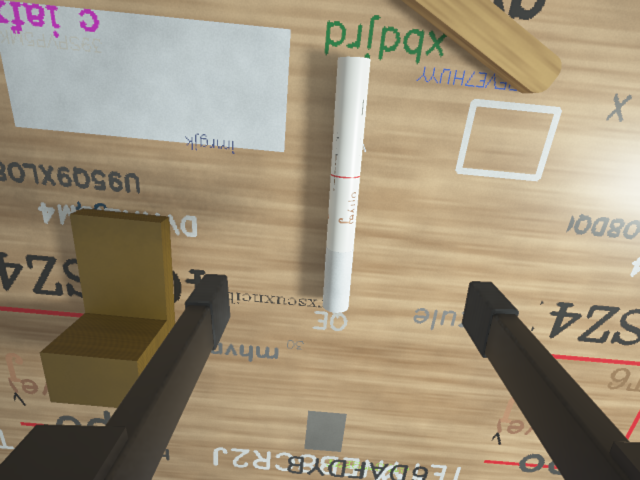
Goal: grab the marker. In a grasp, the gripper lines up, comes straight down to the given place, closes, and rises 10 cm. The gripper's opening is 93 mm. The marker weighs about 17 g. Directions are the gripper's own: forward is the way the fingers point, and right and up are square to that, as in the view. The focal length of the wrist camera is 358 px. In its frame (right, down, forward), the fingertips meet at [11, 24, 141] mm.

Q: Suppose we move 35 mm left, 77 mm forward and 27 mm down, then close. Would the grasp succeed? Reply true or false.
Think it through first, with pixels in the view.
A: Open fingertips: [206, 271] and [356, 275]
Their height above the table: 4 mm
Way in: clear.
The fingers overlap it by 12 mm from their tips.
Width at the pads: 20 mm
Once gripped, the pads press on it head-on.
Weight: about 17 g
Center of mass: [343, 198], 50 mm horizontally from the middle of where it's gripped
The pads can hold that.
Answer: true

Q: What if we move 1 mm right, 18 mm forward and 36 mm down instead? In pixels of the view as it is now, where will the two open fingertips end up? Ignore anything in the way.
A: [245, 344] and [441, 349]

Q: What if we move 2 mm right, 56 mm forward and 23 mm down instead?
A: [261, 283] and [426, 287]
